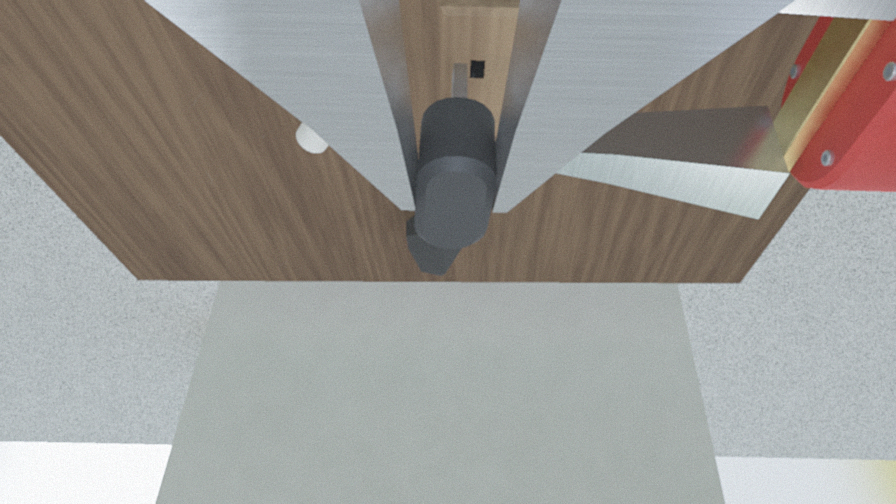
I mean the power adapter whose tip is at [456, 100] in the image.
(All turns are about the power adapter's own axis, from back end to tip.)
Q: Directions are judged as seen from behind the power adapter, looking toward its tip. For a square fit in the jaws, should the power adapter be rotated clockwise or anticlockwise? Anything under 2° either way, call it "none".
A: Anticlockwise

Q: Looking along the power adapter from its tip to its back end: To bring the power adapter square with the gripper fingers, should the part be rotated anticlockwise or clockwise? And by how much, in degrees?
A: Clockwise, 4°

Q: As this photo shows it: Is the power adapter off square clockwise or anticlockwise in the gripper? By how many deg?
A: Clockwise, 4°

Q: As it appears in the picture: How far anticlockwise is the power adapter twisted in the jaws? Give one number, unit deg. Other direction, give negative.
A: -4
